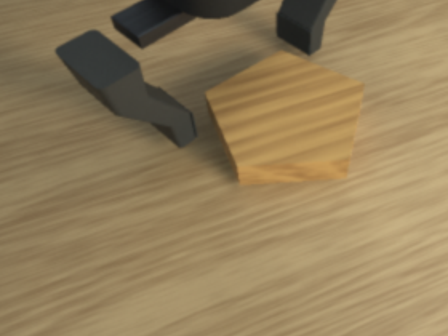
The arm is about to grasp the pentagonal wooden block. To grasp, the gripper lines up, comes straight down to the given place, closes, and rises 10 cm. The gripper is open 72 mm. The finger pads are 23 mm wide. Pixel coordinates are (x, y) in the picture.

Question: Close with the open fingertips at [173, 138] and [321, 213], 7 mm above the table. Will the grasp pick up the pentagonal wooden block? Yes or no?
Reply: No
